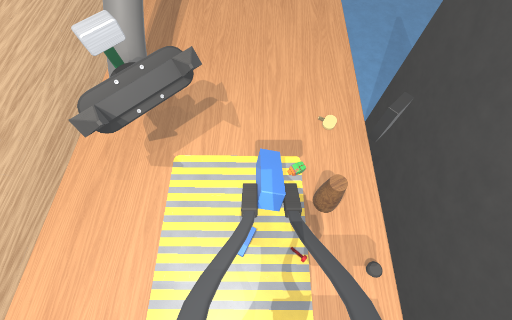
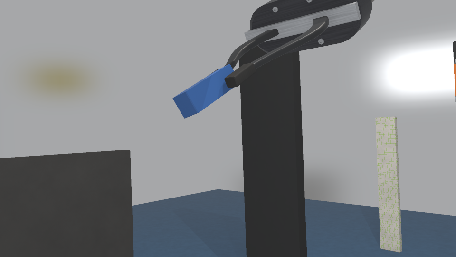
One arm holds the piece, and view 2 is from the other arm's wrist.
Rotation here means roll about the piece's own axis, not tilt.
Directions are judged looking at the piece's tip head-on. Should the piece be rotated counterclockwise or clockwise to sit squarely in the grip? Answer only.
clockwise

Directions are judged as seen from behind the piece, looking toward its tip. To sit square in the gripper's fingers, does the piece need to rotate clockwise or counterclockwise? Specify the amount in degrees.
12° counterclockwise

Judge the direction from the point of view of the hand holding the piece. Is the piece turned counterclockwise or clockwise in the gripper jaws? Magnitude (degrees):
12° clockwise

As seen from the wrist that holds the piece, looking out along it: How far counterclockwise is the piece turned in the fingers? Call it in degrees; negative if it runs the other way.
-12
